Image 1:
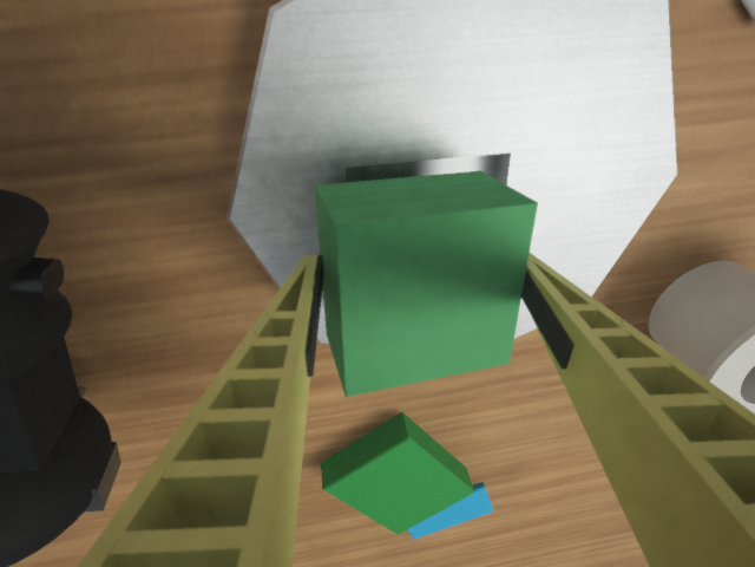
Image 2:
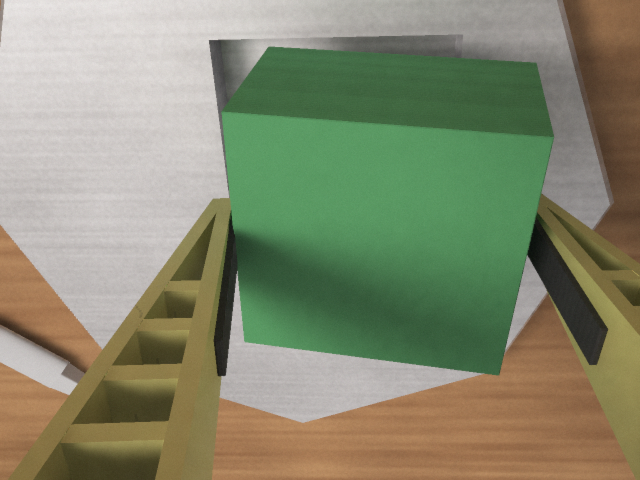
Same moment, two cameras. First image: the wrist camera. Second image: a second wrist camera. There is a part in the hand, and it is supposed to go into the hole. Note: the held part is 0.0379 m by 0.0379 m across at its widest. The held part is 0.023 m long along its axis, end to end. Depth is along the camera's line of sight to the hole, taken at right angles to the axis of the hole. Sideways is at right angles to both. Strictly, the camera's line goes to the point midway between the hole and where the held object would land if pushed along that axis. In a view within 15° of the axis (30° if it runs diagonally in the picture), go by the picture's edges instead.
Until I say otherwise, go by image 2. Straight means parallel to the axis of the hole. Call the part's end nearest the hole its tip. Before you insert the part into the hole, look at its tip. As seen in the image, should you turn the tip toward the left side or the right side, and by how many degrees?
The left side, 7 degrees

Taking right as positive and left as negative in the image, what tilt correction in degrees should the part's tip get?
-7°

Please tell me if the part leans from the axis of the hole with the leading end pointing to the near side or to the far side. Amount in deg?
near side, 3°

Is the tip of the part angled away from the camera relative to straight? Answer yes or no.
no

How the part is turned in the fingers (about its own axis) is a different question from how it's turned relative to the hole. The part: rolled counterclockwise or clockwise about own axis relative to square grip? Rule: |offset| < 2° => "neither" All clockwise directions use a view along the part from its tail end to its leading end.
neither

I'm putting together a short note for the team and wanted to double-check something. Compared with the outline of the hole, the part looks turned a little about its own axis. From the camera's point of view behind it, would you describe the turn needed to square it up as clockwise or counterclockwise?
Counterclockwise

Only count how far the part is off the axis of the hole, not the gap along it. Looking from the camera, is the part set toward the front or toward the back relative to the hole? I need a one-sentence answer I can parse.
It is set toward the front.

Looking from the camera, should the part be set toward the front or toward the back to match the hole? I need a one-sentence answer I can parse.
It should be set toward the back.

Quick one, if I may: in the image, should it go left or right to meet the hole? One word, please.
left

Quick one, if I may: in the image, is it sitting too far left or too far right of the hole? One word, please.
right
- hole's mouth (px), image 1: (427, 236)
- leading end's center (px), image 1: (399, 256)
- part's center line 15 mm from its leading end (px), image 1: (421, 286)
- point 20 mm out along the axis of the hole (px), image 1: (450, 277)
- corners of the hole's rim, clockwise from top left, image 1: (344, 167), (511, 152), (493, 291), (356, 308)
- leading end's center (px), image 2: (390, 170)
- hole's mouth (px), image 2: (337, 153)
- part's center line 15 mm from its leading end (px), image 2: (380, 222)
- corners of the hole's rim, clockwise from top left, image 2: (208, 39), (463, 34), (446, 250), (235, 249)
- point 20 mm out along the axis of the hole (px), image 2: (331, 212)
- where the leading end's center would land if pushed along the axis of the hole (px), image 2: (389, 150)
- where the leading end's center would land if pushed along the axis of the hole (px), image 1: (393, 241)
